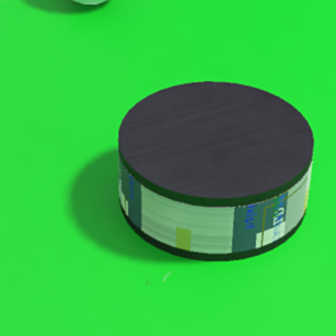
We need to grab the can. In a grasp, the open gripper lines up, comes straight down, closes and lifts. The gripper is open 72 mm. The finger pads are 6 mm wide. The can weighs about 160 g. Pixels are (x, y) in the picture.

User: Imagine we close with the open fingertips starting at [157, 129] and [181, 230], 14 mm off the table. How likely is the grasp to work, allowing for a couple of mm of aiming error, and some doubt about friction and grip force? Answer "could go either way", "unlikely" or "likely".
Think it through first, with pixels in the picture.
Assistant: Way in: a finger hits the can at [189, 192].
Answer: unlikely
